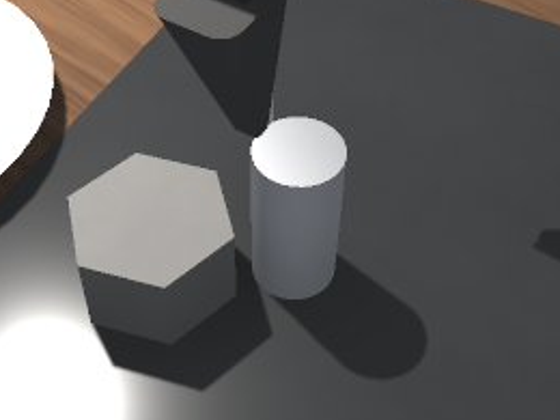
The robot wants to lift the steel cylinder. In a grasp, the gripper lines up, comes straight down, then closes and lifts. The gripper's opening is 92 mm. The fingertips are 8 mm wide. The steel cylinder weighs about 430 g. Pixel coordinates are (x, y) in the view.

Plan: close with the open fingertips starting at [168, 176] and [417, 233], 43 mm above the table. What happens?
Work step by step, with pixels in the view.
Way in: clear.
The fingers overlap it by 23 mm from their tips.
Width at the pads: 32 mm
Once gripped, the pads press on it about 5° from head-on.
Weight: about 430 g
Center of mass: [295, 212], 5 mm horizontally from the middle of where it's gripped
The pads can hold that.
Answer: It's held firmly, and lifts cleanly.
